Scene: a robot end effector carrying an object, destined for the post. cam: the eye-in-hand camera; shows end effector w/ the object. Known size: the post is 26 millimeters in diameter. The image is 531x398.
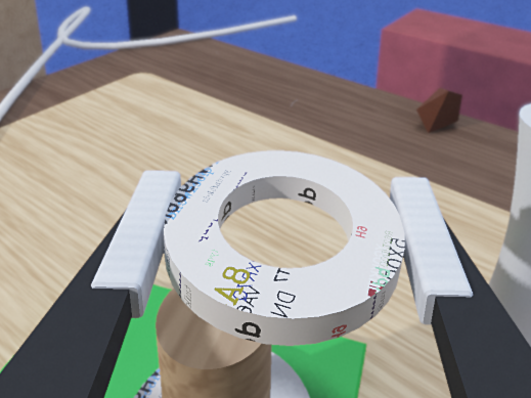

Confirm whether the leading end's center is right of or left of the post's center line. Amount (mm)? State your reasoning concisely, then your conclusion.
Leading end at (283, 241), post at (214, 314)
Gap along the axis ≈ 20.5 mm
Pushed straight on, it lands at (281, 312)
Its miss has a component of 66.7 px right
Scale that way ≈ 4.44 px/mm
Offset = 66.7 / 4.44 = 15.0 mm
Answer: Right, 15.0 mm
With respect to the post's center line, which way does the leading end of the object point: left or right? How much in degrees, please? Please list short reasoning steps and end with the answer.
Leading end at (283, 241)
10 mm back along its center line: (287, 202)
If it were straight, that would be at (284, 202)
The difference has a component of 2.2 px right
At about 4.83 px/mm, that's 2.2 / 4.83 = 0.5 mm
Its top leans asin(0.5 / 10) = 3° that way, so its leading end points left
Answer: Left, 3°
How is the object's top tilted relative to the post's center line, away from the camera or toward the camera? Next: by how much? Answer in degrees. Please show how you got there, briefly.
If it were straight, the object would be seen about 48° from end-on
It's seen about 48° from end-on
Its top leans 48 - 48 = 0°
Answer: 0°
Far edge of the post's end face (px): (218, 269)
